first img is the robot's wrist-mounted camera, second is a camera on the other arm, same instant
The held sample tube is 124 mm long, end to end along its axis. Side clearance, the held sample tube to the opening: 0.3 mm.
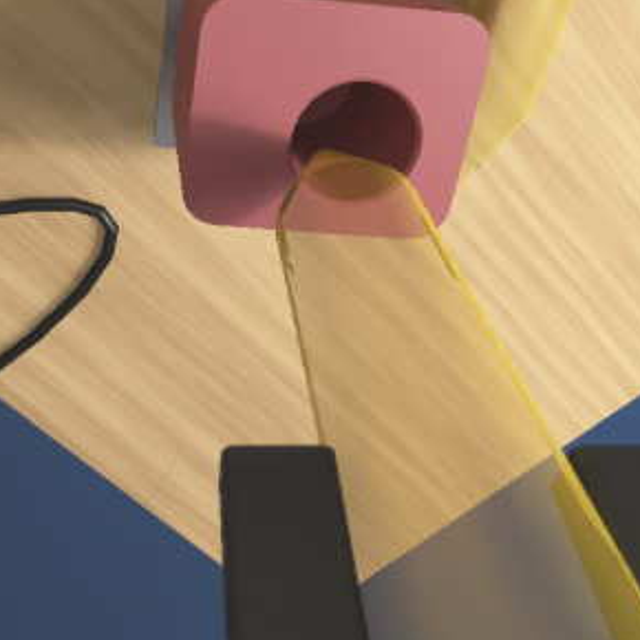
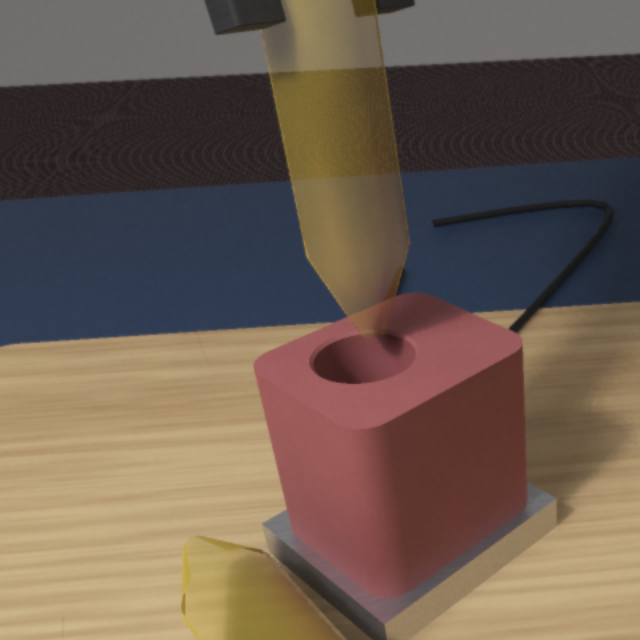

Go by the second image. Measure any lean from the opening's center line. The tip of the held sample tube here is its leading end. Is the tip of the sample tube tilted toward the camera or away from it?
toward

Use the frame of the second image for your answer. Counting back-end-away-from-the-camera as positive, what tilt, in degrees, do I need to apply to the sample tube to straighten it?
-6.0 degrees

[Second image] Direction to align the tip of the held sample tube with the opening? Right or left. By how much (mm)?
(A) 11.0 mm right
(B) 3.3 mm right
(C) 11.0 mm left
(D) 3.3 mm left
D

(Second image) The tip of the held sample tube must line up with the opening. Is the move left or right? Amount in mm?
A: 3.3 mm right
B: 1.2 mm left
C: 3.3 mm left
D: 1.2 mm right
C

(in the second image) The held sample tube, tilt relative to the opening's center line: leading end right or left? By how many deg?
Right, 1.6°

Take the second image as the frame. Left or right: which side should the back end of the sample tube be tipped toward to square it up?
Right

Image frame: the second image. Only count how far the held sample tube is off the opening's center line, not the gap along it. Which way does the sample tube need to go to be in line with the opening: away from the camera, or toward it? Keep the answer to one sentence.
It needs to go toward the camera.

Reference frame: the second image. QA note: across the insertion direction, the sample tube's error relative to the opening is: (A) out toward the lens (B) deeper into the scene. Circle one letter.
B
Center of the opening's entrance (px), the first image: [354, 144]
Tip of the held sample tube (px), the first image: [325, 163]
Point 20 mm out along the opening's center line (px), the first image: [381, 179]
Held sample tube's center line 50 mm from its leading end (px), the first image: [378, 306]
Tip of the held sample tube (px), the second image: [373, 333]
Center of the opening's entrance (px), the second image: [364, 355]
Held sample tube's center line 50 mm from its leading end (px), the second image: [343, 157]
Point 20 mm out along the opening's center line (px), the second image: [355, 291]
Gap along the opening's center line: 2.8 mm
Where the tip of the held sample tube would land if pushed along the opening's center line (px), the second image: [374, 341]
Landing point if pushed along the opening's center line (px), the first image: [322, 158]

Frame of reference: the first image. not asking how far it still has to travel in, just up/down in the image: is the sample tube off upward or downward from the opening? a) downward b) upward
a
